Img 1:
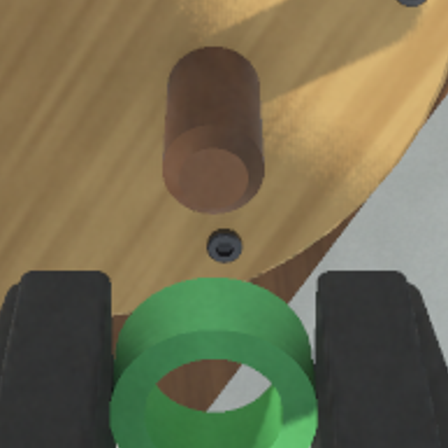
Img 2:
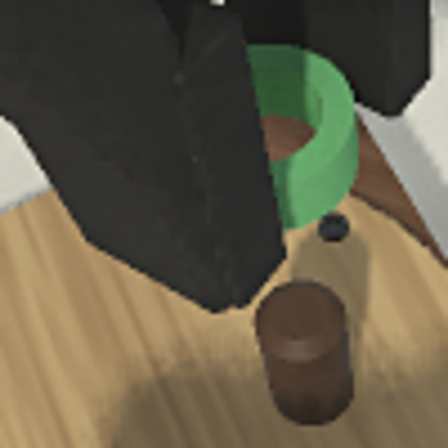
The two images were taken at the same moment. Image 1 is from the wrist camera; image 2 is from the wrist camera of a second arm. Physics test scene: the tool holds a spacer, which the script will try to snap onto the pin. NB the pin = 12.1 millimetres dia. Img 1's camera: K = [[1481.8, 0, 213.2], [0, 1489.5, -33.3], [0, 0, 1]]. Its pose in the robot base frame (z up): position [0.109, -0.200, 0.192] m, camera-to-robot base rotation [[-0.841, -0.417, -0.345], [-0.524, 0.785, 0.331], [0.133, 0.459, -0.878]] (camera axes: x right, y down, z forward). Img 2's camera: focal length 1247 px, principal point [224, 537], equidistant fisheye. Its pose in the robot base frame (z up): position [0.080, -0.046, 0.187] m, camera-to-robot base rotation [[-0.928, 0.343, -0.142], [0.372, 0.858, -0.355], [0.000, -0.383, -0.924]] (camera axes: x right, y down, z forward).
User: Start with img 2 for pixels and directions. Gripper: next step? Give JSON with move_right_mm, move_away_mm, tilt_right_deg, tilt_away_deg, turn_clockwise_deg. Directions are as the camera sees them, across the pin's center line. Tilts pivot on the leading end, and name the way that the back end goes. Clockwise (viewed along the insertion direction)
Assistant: {"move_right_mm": 0.0, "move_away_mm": 0.0, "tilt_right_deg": 0, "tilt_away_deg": 0, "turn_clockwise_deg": 0}
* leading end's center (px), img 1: [213, 358]
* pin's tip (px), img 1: [213, 178]
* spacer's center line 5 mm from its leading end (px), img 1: [213, 392]
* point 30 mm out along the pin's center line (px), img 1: [213, 338]
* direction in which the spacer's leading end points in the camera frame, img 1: [0.00, -0.39, 0.92]
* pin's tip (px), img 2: [298, 312]
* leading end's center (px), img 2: [269, 161]
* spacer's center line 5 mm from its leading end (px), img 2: [264, 133]
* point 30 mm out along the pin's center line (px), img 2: [272, 178]
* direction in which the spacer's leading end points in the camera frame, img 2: [0.14, 0.33, 0.93]
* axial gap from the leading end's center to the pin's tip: 33 mm
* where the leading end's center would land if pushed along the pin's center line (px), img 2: [298, 312]
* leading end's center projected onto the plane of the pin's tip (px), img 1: [213, 178]
